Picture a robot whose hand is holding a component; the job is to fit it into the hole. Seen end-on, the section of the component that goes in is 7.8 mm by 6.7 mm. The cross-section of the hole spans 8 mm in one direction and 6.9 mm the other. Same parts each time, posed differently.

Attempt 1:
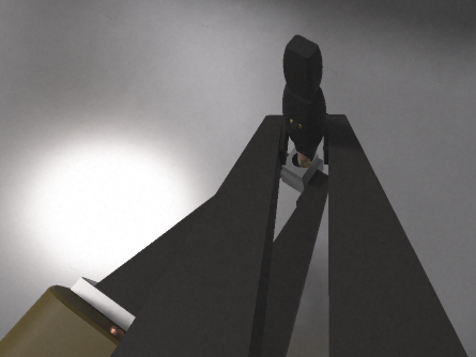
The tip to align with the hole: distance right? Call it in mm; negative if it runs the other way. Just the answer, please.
-2.5

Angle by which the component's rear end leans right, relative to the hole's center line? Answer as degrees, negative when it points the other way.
3

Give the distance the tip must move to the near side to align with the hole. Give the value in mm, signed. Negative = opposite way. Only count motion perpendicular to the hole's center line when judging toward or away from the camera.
-4.2

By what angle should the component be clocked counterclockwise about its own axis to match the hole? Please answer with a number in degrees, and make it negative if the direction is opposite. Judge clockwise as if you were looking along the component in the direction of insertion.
-1
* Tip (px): [305, 161]
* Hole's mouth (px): [299, 159]

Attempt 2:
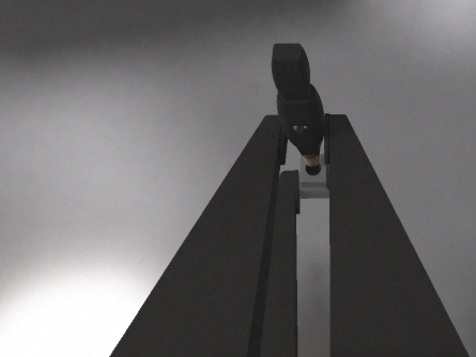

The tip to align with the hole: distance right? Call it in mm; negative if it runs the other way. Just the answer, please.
0.0

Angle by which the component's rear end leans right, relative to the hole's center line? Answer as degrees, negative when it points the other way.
-2

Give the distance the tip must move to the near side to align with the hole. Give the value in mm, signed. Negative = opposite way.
1.5

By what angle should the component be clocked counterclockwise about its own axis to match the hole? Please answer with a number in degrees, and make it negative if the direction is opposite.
2
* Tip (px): [312, 159]
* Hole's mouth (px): [313, 167]

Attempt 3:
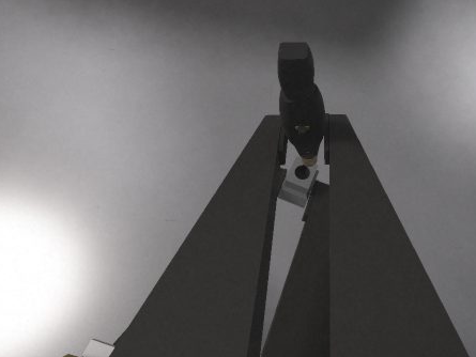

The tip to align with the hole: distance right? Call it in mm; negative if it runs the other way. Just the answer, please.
-1.3

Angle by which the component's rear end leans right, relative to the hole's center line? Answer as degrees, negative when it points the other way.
-10

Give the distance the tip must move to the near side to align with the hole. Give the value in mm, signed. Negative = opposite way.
0.4

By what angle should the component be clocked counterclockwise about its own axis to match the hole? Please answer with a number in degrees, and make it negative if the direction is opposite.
-20
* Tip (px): [309, 159]
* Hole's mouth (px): [302, 172]

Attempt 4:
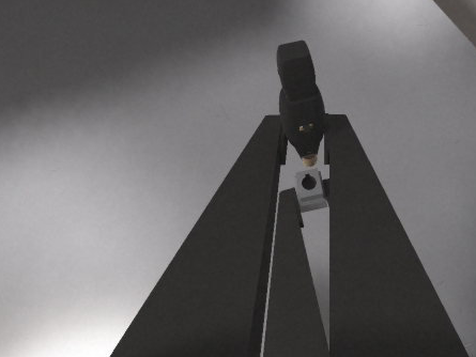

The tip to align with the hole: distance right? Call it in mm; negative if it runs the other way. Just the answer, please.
-1.9

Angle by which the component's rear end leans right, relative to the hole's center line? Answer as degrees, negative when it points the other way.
0

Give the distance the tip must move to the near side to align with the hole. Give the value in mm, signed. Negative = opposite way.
1.9

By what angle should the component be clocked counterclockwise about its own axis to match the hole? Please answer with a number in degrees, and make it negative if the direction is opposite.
-2
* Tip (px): [309, 159]
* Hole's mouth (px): [309, 182]

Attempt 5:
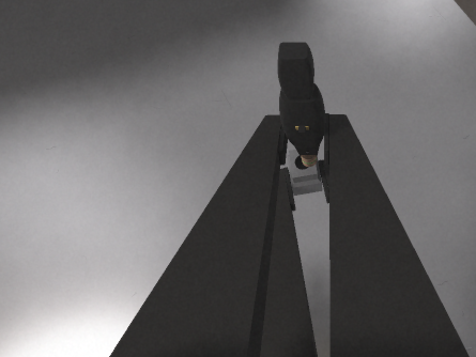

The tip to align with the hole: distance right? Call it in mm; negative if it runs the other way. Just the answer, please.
-3.1

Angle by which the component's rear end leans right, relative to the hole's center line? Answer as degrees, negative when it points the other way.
0

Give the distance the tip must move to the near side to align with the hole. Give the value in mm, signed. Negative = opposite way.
-1.7

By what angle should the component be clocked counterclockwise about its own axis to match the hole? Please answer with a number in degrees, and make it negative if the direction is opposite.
9
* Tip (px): [309, 159]
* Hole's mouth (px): [302, 162]

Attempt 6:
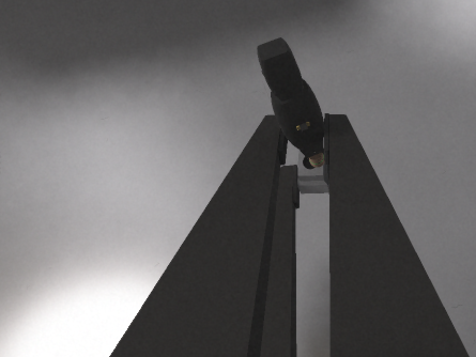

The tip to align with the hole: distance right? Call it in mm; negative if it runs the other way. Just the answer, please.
-3.2

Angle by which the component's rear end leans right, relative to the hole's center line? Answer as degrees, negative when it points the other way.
-3

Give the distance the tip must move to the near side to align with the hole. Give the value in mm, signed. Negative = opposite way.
-3.0

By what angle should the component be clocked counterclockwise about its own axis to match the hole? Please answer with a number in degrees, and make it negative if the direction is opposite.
-20
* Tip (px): [317, 160]
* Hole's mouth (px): [310, 161]

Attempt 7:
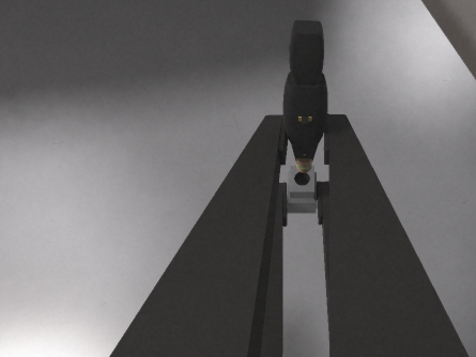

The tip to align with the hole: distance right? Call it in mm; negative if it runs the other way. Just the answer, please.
-0.7

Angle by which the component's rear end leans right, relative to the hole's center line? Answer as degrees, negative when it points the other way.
0

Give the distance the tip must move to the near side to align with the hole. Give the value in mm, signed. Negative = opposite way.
-1.5

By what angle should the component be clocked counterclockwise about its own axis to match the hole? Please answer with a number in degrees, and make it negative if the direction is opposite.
1
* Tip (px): [304, 166]
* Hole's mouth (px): [302, 178]
